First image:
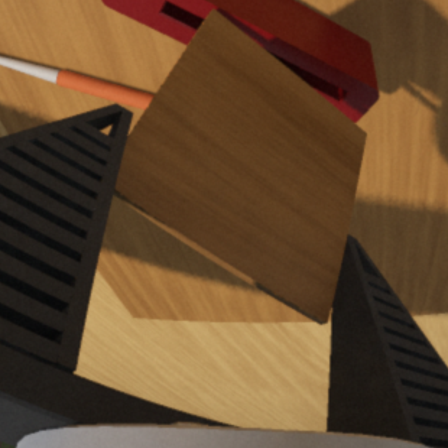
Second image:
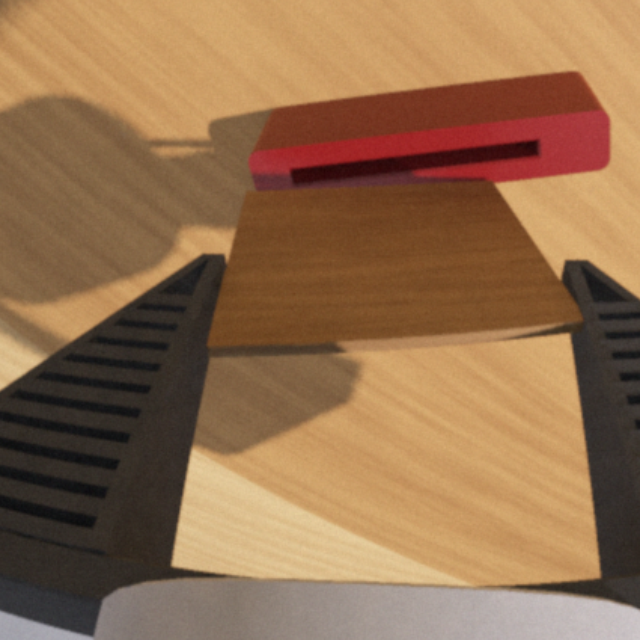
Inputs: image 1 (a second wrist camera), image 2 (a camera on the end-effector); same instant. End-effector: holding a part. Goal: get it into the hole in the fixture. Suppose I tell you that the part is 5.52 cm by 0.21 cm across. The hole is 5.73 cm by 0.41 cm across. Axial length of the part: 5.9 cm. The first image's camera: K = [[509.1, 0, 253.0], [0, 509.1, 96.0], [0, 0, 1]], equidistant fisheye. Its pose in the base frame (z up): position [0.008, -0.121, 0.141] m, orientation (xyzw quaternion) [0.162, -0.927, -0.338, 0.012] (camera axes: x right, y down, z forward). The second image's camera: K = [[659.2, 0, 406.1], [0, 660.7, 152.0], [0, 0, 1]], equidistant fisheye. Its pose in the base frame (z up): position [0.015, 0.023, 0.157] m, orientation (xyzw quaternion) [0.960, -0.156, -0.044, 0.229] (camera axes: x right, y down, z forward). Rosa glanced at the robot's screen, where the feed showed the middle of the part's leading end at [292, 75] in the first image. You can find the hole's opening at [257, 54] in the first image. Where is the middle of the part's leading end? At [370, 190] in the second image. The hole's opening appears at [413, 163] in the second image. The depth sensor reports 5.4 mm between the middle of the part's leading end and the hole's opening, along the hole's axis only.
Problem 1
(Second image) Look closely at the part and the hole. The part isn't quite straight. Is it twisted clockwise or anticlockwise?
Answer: clockwise
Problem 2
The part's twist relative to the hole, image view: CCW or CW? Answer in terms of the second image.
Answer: CW
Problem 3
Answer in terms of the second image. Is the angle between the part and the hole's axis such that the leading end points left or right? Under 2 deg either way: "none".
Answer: left
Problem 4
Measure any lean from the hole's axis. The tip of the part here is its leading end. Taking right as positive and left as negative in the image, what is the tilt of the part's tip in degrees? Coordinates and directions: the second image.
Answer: -7°
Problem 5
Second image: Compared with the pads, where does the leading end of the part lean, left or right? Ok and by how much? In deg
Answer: left, 8 deg
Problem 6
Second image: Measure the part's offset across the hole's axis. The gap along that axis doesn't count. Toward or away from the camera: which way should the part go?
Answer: Toward the camera
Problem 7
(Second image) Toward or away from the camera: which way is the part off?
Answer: Away from the camera
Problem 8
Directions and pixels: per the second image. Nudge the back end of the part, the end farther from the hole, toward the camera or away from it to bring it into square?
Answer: Away from it
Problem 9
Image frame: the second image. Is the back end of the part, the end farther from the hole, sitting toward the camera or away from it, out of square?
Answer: Toward the camera
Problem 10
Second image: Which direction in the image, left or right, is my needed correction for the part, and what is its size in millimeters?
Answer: Right, 9.1 mm
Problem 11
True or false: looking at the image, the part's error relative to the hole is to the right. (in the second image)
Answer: False
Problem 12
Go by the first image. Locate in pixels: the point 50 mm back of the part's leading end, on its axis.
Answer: [235, 225]
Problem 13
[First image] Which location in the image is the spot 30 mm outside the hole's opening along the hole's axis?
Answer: [247, 128]
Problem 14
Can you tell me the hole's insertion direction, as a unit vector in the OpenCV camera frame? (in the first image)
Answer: [0.09, -0.63, 0.77]
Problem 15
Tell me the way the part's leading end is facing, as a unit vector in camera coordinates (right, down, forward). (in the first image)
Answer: [0.28, -0.63, 0.72]
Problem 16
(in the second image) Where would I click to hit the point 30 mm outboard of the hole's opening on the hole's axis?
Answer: [412, 239]
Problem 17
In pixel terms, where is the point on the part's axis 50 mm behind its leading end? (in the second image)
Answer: [395, 310]
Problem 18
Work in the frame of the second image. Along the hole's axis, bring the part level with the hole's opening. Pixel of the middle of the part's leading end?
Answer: [372, 178]
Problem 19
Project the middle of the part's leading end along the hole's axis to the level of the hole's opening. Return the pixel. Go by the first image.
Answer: [292, 63]
